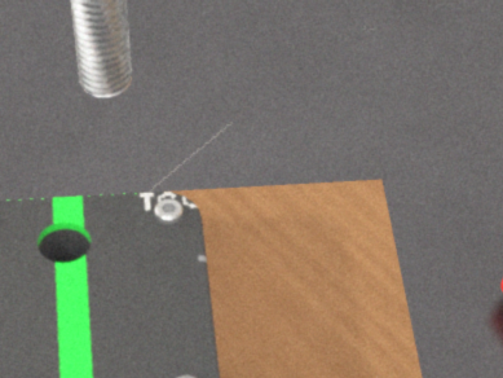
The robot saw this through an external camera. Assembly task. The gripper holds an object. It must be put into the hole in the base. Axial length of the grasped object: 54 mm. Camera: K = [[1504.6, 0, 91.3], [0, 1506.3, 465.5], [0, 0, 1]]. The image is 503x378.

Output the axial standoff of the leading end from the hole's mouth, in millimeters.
32
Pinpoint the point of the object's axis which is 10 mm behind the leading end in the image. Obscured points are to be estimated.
(101, 29)
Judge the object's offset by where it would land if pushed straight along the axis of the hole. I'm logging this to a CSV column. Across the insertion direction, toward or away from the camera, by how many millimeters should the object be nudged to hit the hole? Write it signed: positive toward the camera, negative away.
3
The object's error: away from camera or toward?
Away from the camera.
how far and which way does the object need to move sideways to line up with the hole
8 mm left
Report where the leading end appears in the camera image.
(105, 80)
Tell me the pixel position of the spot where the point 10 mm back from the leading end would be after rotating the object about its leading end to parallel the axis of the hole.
(104, 27)
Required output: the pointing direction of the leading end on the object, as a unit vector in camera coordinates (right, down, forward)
[0.07, 0.51, 0.85]
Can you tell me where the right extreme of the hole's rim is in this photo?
(90, 241)
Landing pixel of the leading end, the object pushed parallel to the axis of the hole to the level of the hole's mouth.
(110, 225)
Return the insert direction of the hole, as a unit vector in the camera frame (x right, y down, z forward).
[0.03, 0.54, 0.84]
